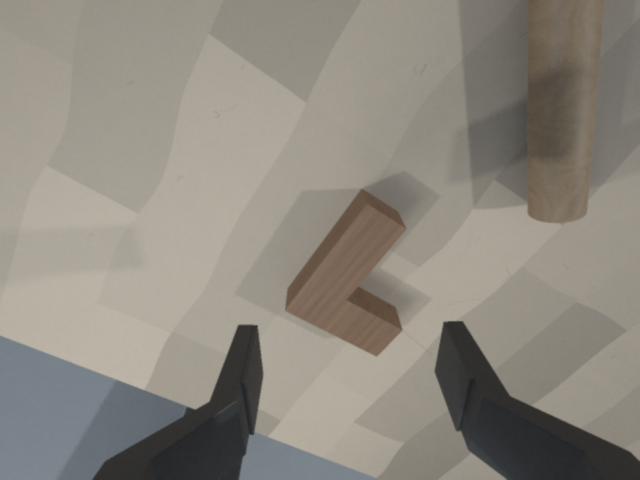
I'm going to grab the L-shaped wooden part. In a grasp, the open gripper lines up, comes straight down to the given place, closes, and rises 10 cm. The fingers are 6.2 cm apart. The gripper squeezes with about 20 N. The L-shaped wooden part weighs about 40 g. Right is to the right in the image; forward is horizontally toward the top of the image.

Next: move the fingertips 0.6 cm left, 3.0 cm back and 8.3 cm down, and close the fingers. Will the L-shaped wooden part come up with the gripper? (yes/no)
yes

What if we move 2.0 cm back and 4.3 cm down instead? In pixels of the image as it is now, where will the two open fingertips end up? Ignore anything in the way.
[275, 315] and [405, 312]

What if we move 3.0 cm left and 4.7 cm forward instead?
[145, 230] and [360, 226]

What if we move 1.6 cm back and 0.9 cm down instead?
[267, 363] and [425, 360]

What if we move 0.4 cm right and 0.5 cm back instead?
[273, 361] and [447, 358]
